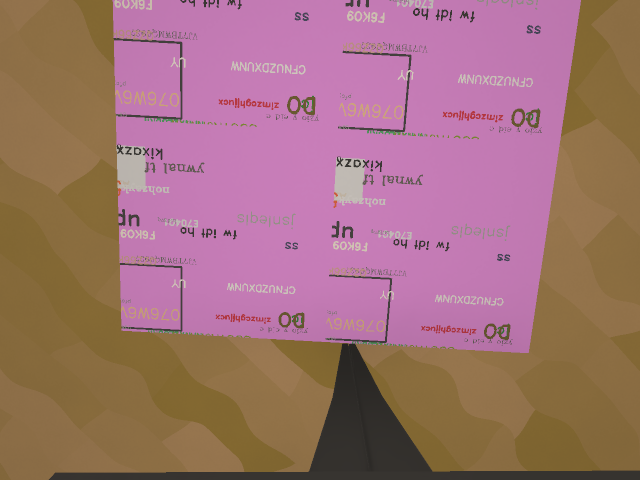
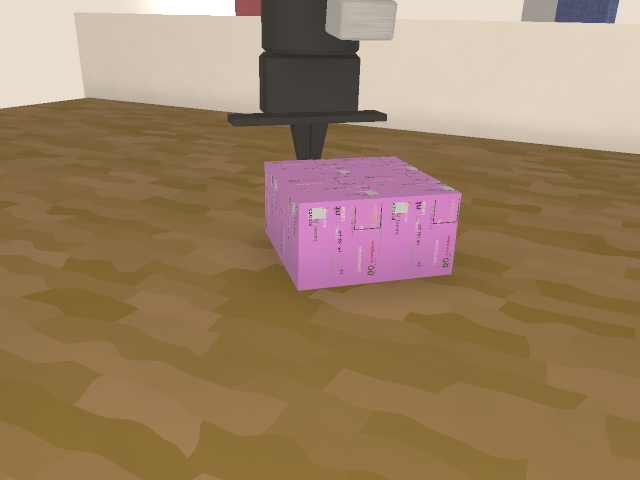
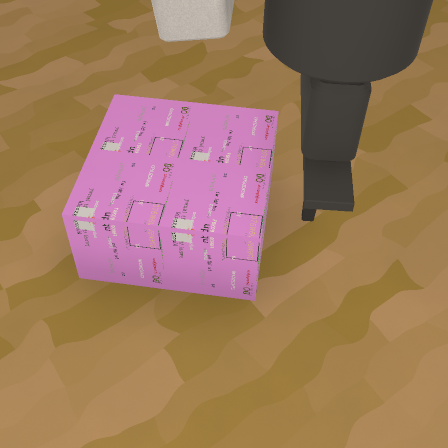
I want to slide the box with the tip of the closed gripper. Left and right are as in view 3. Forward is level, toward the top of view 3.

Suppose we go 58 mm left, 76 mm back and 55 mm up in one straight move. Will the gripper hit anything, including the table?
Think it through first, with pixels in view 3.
Path of the gripper's tip: [307, 218] to [216, 257]
Height above the table: 6 mm to 60 mm
After 52 mm, a finger hits the box at [266, 197].
Answer: Yes
